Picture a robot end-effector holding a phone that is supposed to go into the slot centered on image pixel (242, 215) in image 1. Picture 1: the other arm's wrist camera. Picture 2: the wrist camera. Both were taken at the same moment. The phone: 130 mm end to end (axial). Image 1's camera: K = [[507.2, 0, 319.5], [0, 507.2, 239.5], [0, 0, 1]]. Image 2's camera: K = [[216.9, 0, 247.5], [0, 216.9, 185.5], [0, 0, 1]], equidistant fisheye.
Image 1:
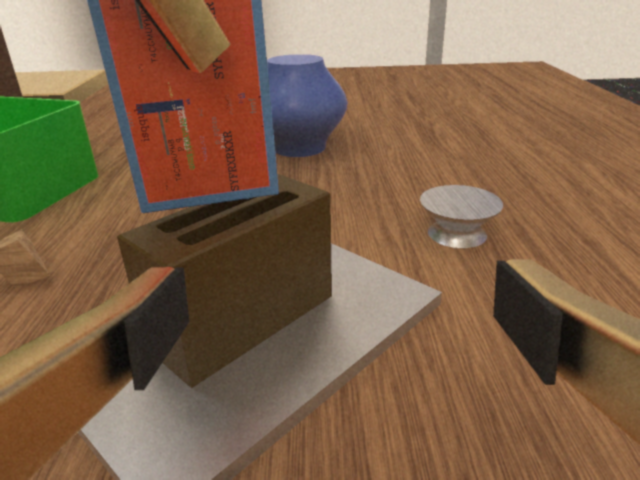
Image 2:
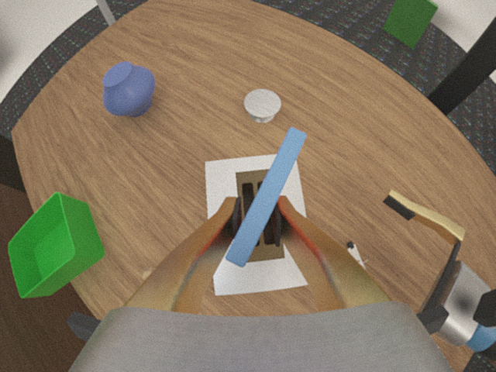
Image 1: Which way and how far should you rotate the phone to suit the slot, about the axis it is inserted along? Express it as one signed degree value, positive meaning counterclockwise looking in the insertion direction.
+32.6°
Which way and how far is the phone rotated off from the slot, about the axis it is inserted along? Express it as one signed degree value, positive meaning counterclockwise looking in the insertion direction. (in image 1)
-32.6°
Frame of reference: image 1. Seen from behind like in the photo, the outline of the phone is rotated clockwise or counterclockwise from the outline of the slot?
clockwise
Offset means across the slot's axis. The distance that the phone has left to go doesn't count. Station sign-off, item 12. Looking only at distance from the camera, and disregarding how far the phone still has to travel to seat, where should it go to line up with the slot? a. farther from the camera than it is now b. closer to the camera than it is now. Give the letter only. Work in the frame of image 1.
b
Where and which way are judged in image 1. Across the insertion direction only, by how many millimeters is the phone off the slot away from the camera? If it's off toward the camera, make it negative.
+5.2 mm
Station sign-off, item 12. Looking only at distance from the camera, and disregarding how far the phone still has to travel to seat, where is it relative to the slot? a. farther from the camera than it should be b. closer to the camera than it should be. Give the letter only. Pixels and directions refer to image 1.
a
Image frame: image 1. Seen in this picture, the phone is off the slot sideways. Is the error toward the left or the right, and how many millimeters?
Toward the left, 13.4 mm
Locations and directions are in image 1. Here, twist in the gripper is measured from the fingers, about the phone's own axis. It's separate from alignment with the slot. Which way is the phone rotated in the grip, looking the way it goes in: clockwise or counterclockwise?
clockwise
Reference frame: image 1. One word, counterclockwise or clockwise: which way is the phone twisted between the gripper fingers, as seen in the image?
clockwise
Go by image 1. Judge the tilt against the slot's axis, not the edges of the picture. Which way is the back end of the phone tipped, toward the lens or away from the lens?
Toward the lens
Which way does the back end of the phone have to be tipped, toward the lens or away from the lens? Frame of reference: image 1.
Away from the lens
